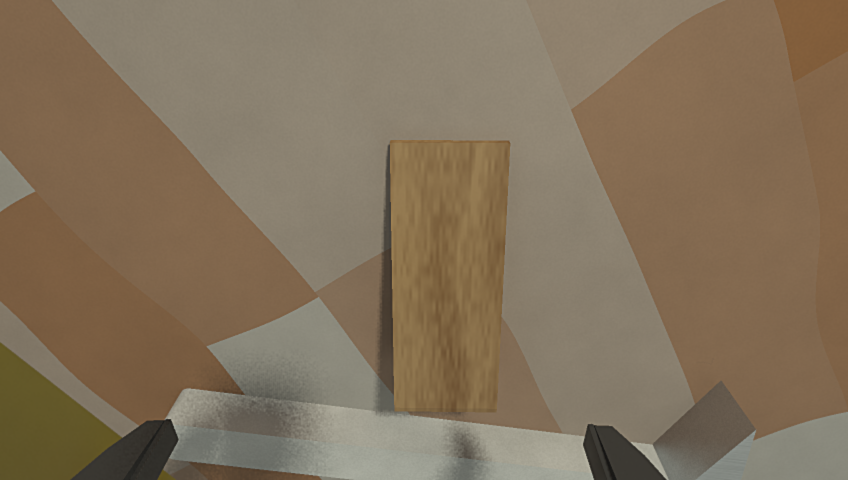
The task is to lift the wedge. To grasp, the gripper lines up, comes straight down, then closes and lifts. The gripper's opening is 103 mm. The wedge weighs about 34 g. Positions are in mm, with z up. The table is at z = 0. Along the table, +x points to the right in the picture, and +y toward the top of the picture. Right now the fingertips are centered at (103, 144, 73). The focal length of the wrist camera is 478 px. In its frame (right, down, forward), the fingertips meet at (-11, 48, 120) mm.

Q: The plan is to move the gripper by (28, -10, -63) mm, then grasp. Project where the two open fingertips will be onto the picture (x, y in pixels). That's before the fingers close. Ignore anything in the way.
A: (333, 308) and (609, 310)

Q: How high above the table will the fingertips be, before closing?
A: 10 mm

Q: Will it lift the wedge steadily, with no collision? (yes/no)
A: yes

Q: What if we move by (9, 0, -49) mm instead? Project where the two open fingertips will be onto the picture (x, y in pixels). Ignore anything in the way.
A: (267, 309) and (569, 312)

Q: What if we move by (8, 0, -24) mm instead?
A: (241, 361) and (589, 364)
